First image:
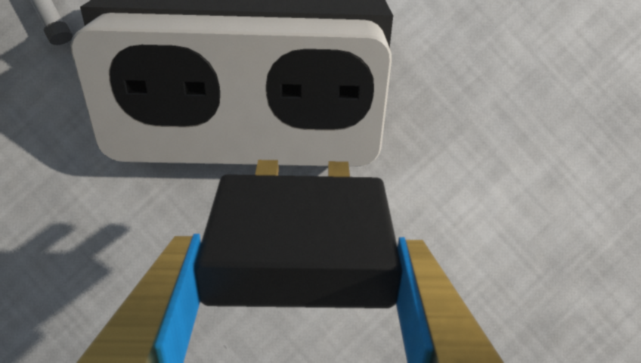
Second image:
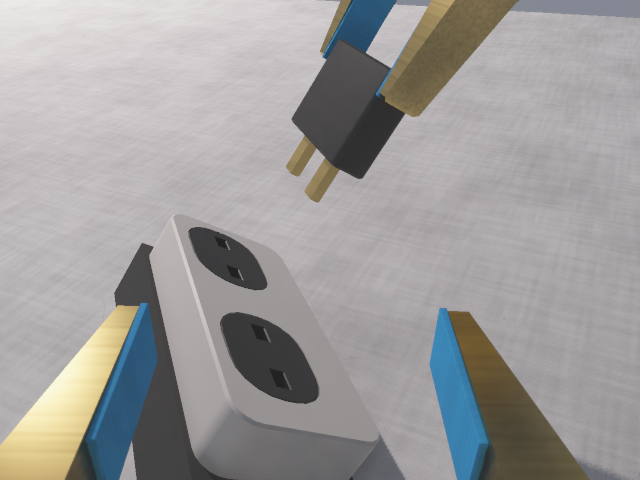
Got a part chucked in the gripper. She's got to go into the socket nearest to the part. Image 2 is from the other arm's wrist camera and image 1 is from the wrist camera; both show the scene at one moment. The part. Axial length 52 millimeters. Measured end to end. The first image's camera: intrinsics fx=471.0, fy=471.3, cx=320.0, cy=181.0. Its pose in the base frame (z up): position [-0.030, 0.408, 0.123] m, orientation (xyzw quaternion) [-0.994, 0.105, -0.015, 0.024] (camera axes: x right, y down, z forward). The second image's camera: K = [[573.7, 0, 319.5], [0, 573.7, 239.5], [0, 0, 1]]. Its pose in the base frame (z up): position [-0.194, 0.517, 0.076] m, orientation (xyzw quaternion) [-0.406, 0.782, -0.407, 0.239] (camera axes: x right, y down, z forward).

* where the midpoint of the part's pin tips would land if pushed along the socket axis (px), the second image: (247, 270)
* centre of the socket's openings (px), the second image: (228, 257)
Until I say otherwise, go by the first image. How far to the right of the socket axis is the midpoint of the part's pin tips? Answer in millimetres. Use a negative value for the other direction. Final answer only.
-5.5
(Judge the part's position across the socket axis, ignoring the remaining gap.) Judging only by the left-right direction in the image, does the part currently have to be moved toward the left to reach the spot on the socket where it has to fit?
No
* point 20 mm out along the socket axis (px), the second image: (253, 216)
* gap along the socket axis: 40.9 mm
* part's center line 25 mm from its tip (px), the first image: (301, 214)
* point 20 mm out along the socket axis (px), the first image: (320, 115)
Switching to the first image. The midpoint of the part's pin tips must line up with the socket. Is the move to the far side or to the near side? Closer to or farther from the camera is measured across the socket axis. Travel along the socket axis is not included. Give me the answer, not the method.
near side
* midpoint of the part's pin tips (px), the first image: (303, 165)
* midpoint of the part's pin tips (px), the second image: (300, 184)
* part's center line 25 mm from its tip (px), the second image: (336, 127)
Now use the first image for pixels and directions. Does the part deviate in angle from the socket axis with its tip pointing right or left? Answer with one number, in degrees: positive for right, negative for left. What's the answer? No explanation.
0.0
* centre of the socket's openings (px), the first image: (319, 91)
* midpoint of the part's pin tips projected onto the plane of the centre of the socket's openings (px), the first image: (305, 109)
